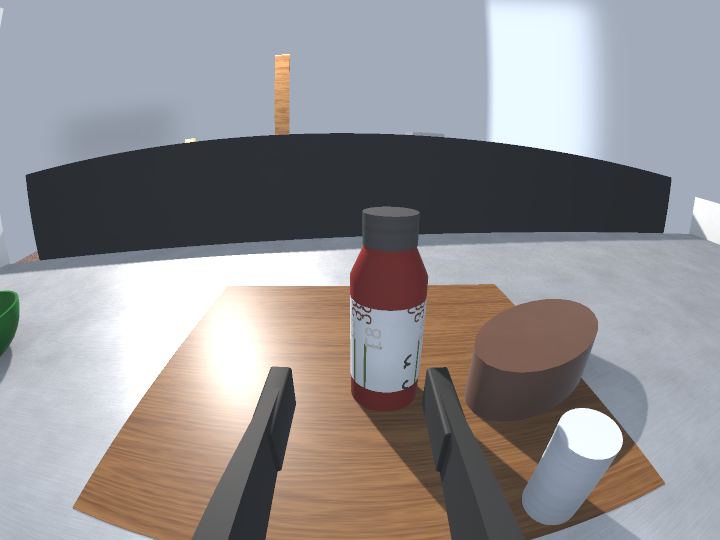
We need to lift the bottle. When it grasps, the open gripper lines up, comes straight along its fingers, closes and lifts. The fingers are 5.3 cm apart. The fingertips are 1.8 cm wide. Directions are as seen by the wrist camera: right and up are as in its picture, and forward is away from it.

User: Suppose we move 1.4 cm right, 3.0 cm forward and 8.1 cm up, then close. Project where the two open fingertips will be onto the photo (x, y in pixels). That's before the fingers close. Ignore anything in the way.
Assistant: [332, 200] and [440, 202]

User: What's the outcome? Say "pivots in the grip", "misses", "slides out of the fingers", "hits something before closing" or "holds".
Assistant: holds

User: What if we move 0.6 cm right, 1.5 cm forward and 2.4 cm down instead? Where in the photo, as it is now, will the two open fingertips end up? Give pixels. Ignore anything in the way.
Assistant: [314, 424] and [427, 423]
